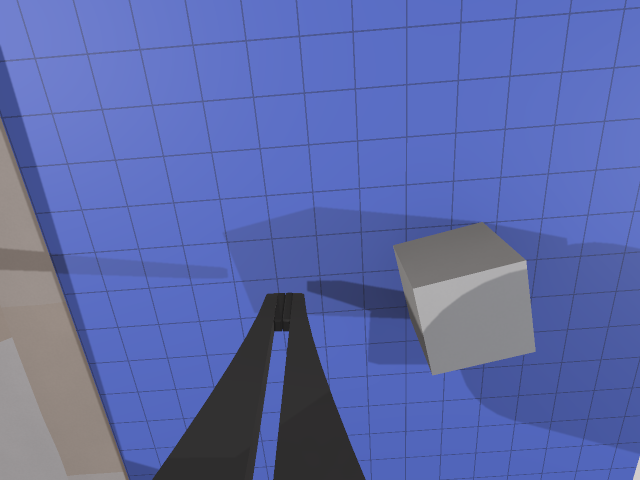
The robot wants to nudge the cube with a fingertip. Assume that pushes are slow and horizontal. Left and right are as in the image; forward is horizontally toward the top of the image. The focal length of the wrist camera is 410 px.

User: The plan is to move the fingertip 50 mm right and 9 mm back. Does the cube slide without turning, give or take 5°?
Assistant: No.

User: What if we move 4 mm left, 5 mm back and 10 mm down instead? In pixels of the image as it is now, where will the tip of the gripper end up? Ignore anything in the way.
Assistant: (277, 295)

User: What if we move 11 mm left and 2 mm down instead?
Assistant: (255, 295)

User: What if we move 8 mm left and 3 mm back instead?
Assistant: (262, 304)

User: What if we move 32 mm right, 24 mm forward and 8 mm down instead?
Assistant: (377, 224)

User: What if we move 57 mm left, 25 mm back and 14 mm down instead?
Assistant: (147, 334)
